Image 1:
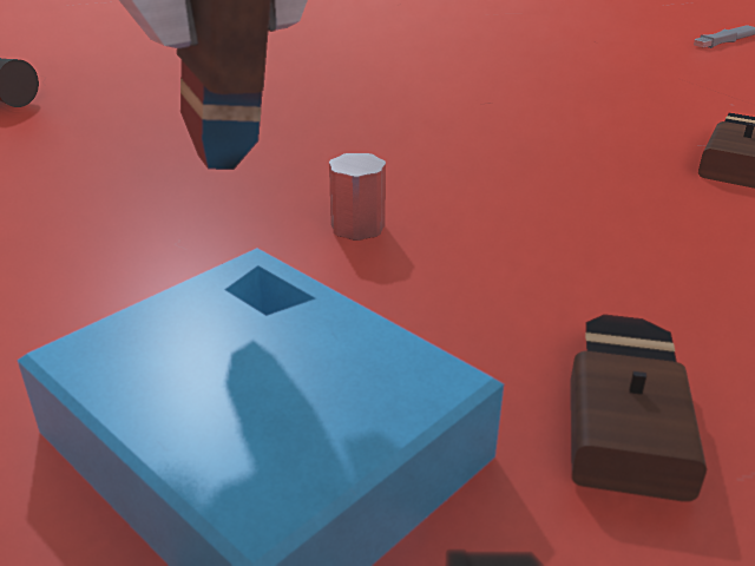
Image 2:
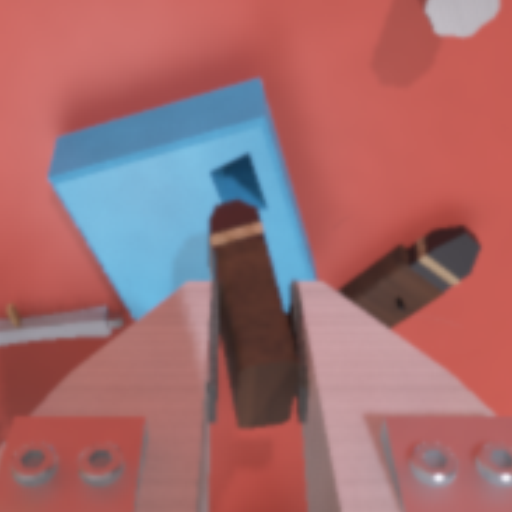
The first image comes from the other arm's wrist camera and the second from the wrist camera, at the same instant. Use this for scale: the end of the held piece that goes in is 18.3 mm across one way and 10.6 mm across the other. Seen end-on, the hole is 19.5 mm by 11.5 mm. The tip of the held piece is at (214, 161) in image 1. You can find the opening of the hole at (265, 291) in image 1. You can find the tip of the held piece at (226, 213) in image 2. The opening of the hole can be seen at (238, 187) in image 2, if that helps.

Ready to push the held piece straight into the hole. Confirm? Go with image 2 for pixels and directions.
No. Tilt the held piece's back end 6.8 degrees left and 5.5 degrees to the near side, pivoting on its tip. Roll it 17.1 degrees counterclockwise, as seen from its back end. Shift the held piece 3.3 mm right and 12.9 mm to the far side. Then slide it straight in.
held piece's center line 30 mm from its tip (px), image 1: (221, 13)
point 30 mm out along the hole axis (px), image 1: (254, 161)
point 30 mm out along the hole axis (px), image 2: (243, 266)
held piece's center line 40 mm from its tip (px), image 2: (258, 362)
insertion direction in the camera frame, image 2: [-0.04, -0.73, 0.68]
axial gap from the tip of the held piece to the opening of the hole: 26.0 mm
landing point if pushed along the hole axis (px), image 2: (222, 146)
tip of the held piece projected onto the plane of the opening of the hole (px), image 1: (227, 269)
